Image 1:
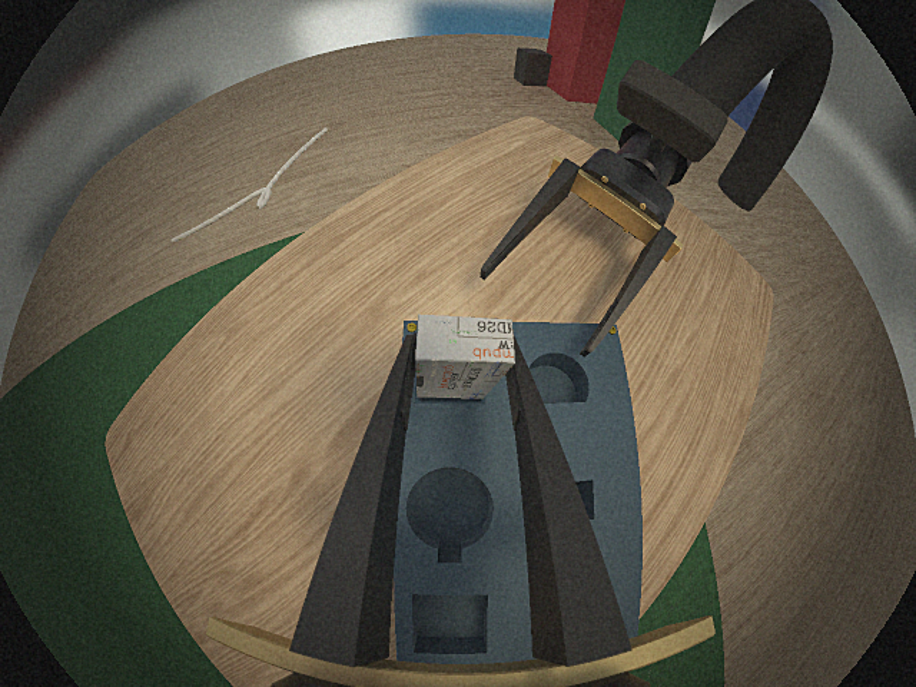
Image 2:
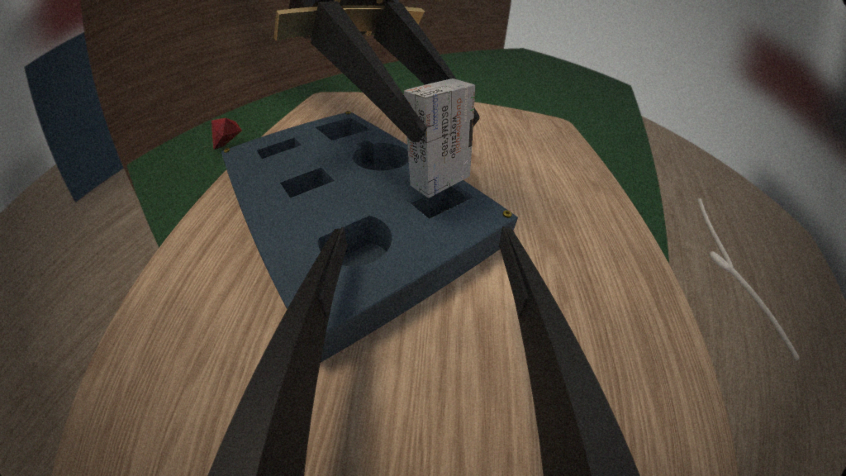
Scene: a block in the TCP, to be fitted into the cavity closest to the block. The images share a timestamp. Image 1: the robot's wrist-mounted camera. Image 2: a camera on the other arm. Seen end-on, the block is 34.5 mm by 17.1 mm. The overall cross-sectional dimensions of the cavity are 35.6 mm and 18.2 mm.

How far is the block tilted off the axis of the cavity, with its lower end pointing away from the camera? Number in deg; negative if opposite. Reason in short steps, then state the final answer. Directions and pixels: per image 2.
If it were straight, the block would be seen about 58° from end-on
It's seen about 56° from end-on
Its top leans 58 - 56 = 2° toward the camera, so its lower end points away from the camera
Answer: 2
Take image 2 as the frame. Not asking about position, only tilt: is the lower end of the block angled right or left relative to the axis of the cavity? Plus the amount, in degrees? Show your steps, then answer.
Lower end at [440, 181]
50 mm back along its center line: [440, 104]
If it were straight, that would be at [450, 104]
The difference has a component of 9.7 px left
At about 1.88 px/mm, that's 9.7 / 1.88 = 5.2 mm
Its top leans asin(5.2 / 50) = 6° that way, so its lower end points right
Answer: Right, 6°
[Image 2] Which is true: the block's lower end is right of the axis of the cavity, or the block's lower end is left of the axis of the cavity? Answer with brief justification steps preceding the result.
Lower end at [440, 181], cavity at [441, 198]
Gap along the axis ≈ 12.1 mm
Pushed straight in, it lands at [438, 196]
Its miss has a component of 2.7 px left
Scale that way ≈ 1.56 px/mm
Offset = 2.7 / 1.56 = 1.7 mm
Answer: Left
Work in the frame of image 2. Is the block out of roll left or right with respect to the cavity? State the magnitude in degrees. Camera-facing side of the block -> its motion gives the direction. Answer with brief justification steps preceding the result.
Across its lower end, its midline runs from [419, 191] to [459, 171]
Matched to the cavity, that would run from [419, 191] to [459, 171]
So it's rolled about 0°
Answer: 0°
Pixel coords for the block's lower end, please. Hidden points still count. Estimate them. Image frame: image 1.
[450, 382]
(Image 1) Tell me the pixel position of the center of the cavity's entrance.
[450, 385]
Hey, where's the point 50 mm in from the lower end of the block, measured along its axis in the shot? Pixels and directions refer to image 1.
[462, 348]
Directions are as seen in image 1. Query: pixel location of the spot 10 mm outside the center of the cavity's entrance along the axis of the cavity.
[450, 379]
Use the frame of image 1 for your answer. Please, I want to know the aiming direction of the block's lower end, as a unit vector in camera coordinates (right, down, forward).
[-0.11, 0.37, 0.92]
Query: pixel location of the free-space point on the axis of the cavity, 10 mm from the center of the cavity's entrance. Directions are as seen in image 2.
[443, 185]
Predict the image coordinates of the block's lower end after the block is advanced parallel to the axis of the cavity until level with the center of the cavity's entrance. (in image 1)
[450, 388]
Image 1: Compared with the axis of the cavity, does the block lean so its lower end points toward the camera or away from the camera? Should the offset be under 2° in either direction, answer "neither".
Away
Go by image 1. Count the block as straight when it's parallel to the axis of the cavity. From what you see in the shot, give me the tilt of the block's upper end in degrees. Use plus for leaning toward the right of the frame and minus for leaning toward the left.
5°
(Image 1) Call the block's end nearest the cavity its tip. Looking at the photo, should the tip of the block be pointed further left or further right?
It should be pointed further right.
